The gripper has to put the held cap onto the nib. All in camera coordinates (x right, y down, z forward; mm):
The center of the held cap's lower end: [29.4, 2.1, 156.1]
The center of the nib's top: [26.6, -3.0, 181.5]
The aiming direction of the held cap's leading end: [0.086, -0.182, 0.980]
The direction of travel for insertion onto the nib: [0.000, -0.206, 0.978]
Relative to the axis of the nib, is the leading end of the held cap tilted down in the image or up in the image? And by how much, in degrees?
1° down

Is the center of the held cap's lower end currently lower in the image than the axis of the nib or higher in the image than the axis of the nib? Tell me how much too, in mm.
0 mm

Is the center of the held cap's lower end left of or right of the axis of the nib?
Right

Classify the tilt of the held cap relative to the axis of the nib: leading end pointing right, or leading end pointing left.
Right
